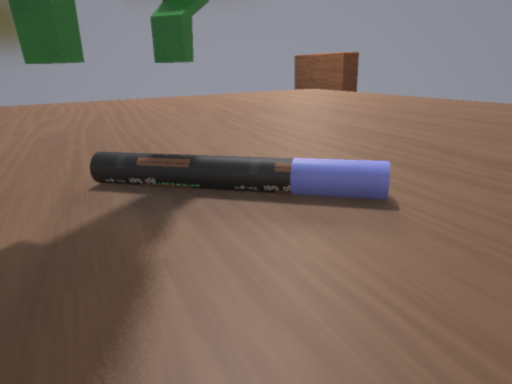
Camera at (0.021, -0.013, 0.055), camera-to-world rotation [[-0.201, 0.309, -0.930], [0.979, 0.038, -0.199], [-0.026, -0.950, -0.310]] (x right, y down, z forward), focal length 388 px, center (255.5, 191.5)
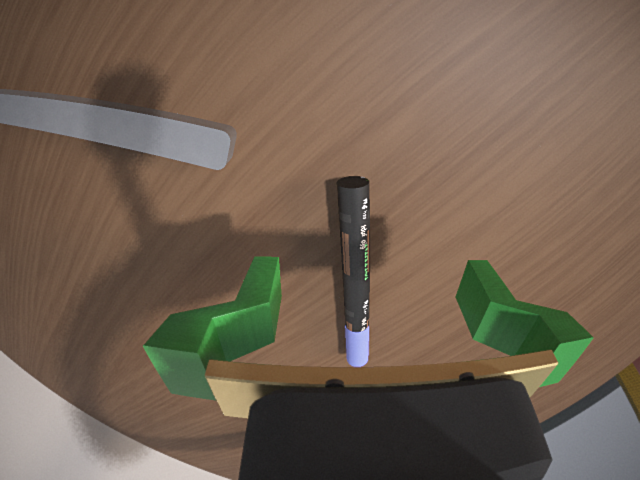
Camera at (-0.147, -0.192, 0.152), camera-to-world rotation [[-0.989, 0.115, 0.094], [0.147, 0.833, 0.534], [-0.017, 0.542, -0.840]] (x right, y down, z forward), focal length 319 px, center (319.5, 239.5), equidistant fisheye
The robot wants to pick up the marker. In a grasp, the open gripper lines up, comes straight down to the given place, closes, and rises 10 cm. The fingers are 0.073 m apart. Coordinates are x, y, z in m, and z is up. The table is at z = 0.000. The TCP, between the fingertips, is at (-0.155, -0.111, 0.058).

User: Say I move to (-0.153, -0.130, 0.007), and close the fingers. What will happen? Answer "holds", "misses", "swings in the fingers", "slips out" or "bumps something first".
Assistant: holds

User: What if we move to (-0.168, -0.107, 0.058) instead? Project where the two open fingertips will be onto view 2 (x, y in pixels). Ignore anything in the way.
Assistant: (315, 282) and (488, 281)

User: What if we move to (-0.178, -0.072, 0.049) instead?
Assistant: (348, 322) and (486, 318)

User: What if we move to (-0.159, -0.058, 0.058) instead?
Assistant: (314, 358) and (455, 354)

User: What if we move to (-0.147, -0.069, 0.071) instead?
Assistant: (283, 369) and (441, 367)
